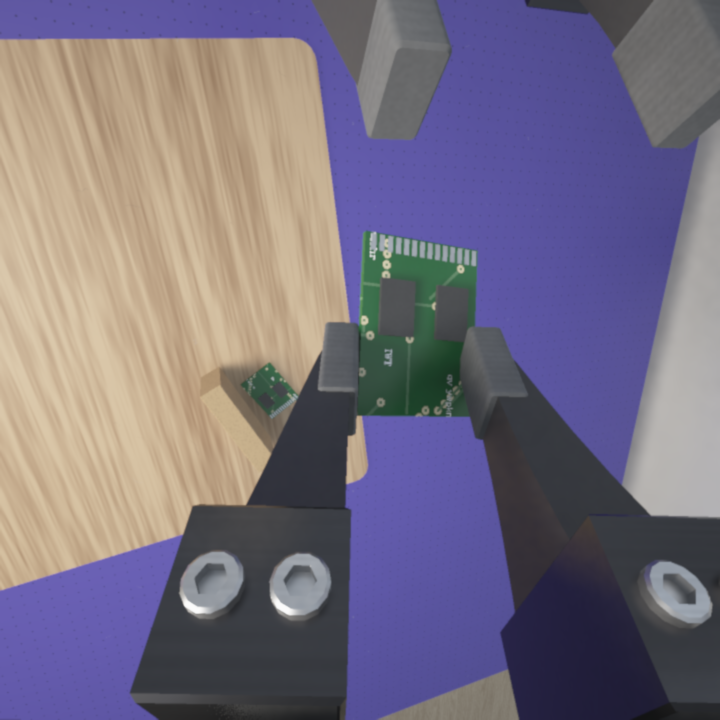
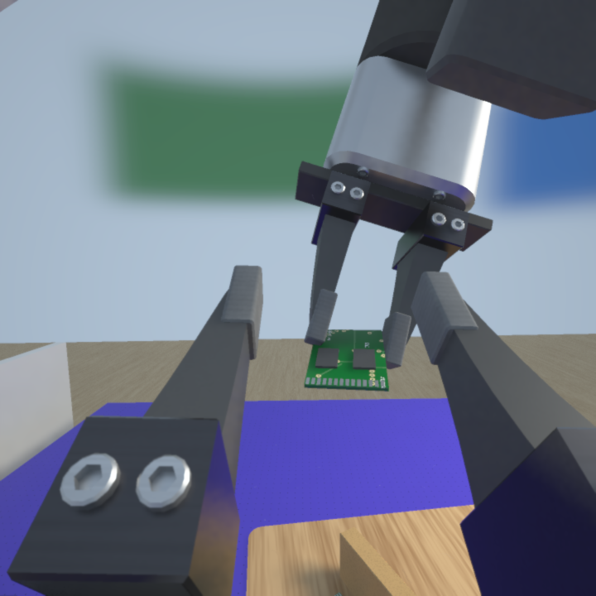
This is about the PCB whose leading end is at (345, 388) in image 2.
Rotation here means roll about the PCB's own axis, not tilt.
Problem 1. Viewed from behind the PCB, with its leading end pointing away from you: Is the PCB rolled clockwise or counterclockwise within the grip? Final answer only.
clockwise
